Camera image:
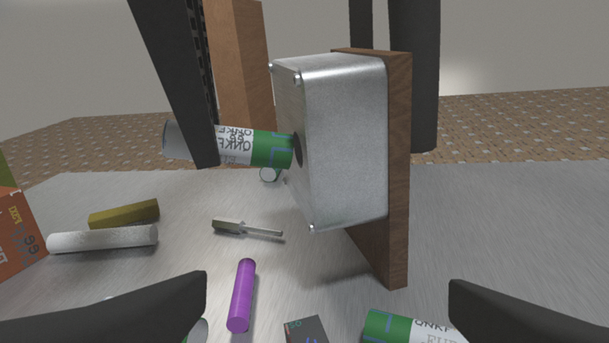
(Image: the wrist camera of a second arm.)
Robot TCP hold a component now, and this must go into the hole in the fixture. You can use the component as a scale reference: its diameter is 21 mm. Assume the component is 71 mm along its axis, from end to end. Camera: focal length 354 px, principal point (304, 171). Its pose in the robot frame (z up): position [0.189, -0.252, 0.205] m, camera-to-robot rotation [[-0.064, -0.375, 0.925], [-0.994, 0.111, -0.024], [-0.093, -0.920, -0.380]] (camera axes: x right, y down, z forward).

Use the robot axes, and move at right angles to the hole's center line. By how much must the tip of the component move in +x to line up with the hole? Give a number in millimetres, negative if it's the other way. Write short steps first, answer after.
Move down in the image ≈ -0.6 mm, along [-0.32, -0.06, -0.94]
Move away from the camera ≈ -0.9 mm, along [0.93, 0.19, -0.33]
x: -0.6 × -0.32 + -0.9 × 0.93 = -0.6 mm
Answer: -0.6
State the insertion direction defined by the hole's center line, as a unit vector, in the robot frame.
[0.20, -0.98, 0.00]
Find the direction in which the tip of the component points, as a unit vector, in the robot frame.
[0.10, -0.96, -0.26]
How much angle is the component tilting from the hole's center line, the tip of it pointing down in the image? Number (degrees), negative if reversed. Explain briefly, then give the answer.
Tip at (290, 152)
50 mm back along its center line: (202, 142)
If it were straight, that would be at (204, 167)
The difference has a component of 24.8 px up in the image
At about 1.79 px/mm, that's 24.8 / 1.79 = 13.9 mm
Its rear end leans asin(13.9 / 50) = 16° that way, so its tip points down in the image
Answer: 16
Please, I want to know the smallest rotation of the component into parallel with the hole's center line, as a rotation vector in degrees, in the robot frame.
[-15, -3, 5]
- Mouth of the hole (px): (297, 149)
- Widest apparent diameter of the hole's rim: 37 px
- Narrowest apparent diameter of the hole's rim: 7 px
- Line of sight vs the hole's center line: 79°
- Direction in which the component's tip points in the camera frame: [0.97, 0.10, 0.21]
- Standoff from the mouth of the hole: 4.4 mm
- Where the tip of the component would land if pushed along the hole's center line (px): (297, 150)
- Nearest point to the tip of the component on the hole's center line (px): (290, 151)
